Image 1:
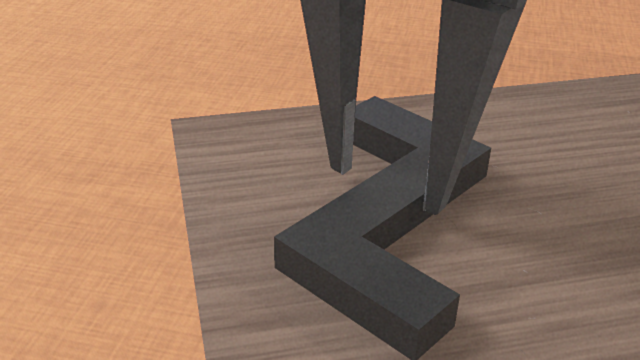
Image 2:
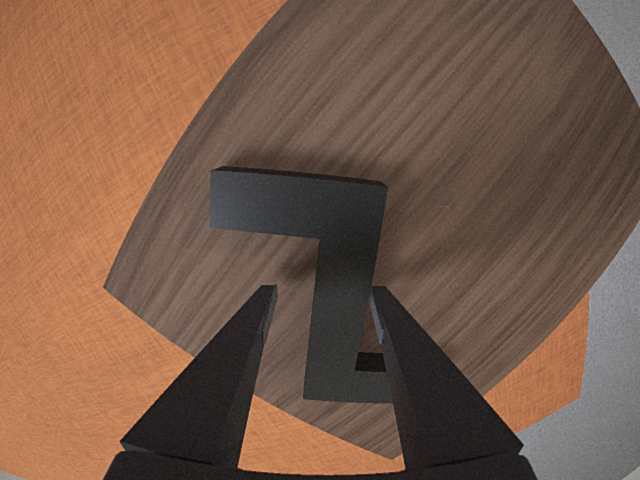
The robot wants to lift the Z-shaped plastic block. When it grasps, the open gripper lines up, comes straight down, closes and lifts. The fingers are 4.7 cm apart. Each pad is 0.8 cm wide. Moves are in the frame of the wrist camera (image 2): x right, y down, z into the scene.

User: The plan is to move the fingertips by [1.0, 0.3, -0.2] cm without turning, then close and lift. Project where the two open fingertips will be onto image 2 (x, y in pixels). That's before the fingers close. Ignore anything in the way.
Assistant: [296, 297] and [388, 297]

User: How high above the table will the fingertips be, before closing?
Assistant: 1.2 cm

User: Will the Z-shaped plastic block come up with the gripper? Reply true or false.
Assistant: true
